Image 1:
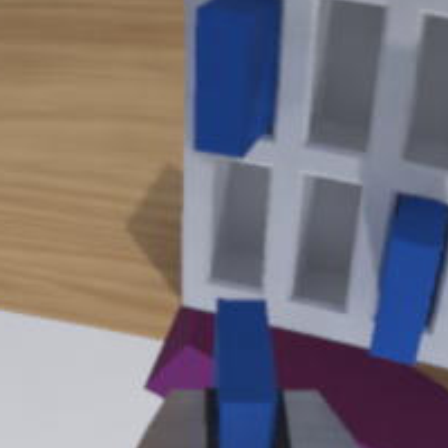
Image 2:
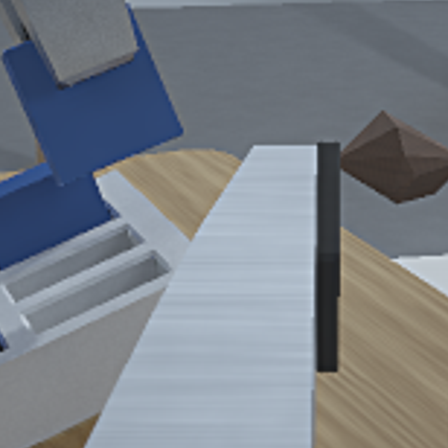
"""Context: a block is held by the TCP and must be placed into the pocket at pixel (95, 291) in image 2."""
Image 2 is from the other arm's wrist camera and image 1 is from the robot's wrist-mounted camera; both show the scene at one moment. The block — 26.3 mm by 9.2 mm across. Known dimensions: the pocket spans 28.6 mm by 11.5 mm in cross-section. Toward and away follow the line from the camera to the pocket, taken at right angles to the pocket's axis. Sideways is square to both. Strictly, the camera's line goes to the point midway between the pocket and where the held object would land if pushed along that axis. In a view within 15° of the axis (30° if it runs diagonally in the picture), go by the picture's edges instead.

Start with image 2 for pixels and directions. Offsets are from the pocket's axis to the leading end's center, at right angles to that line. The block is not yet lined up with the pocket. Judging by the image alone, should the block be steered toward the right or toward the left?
Toward the left
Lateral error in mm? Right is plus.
14.5 mm
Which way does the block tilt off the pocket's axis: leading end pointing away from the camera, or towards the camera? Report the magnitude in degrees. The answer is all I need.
towards, 20.2°
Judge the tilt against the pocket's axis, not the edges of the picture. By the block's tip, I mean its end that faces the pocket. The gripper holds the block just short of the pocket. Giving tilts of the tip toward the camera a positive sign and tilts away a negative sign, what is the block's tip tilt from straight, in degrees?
+20.2°
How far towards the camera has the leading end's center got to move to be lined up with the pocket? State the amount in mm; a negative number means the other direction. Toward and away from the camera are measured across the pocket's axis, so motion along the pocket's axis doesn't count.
9.6
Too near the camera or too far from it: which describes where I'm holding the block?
Too far from it.
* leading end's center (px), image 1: (237,353)
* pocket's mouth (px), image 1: (237,227)
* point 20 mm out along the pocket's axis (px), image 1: (204,275)
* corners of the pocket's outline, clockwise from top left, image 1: (212,158), (269,168), (260,291), (208,280)
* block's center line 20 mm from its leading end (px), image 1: (242,424)
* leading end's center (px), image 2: (121,160)
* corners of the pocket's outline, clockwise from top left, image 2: (22,312), (150,252), (168,270), (36,332)
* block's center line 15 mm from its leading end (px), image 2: (91,91)
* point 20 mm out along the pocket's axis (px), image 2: (59,205)
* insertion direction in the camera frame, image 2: [0.27, 0.85, 0.46]
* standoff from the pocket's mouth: 20.4 mm
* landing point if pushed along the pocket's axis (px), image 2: (154,247)
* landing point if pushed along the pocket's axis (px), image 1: (267,298)
